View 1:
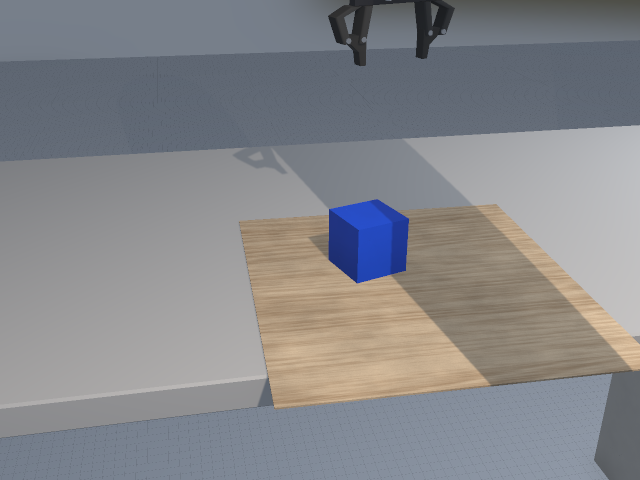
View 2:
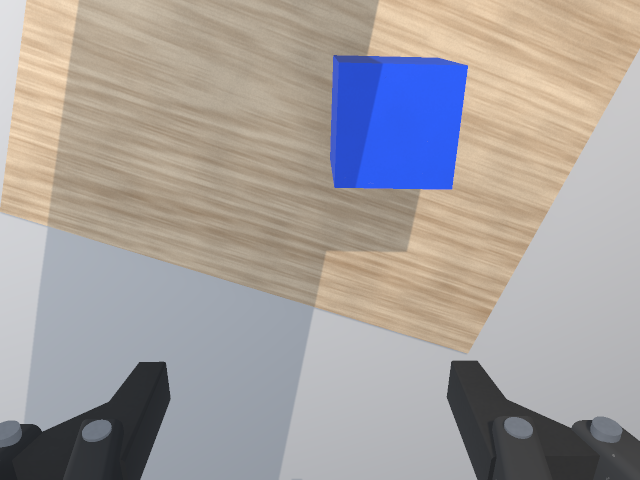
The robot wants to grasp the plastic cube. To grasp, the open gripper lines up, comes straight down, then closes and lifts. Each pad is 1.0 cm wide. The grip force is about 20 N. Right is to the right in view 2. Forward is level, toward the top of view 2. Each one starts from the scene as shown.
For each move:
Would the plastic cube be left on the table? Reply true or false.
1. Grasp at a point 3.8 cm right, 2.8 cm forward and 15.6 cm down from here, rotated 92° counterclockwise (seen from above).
false
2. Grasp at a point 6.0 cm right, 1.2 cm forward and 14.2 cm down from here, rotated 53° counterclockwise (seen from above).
true
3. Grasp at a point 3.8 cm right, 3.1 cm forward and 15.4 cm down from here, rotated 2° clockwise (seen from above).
false
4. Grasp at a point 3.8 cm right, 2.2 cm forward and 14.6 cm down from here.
false
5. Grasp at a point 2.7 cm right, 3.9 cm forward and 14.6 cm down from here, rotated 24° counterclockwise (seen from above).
true
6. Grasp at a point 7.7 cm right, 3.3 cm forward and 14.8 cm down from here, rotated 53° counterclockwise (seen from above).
true
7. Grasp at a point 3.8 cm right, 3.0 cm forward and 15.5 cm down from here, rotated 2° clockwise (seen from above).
false
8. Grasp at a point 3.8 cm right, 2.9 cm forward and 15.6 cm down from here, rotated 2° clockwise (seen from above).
false
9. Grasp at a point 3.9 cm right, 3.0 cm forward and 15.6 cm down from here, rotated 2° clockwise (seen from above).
false
